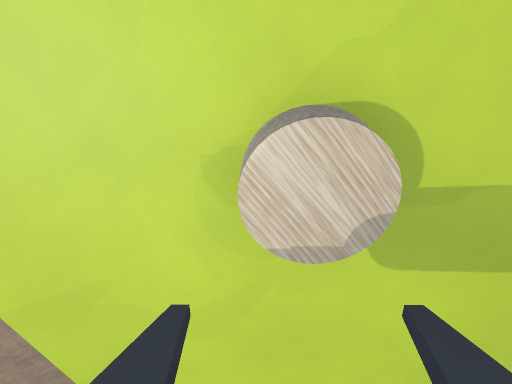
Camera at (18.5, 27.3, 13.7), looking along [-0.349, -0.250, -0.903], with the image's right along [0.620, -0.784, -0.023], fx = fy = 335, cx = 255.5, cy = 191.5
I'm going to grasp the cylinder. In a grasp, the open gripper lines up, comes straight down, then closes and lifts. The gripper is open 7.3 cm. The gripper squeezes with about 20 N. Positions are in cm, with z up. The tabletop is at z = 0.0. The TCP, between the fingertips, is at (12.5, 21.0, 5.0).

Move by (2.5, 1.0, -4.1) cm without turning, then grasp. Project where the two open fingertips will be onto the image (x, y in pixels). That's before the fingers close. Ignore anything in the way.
(221, 191) and (396, 190)

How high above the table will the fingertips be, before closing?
1.0 cm

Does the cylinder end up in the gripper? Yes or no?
Yes

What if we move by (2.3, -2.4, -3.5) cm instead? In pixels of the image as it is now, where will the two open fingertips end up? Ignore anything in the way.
(280, 244) and (451, 243)

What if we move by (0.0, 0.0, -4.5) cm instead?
(209, 237) and (366, 237)

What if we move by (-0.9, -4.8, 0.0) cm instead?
(278, 381) and (468, 382)

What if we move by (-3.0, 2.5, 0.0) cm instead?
(85, 325) and (289, 325)

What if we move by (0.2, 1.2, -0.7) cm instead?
(168, 274) and (376, 273)

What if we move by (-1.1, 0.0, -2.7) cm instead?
(188, 278) and (359, 278)
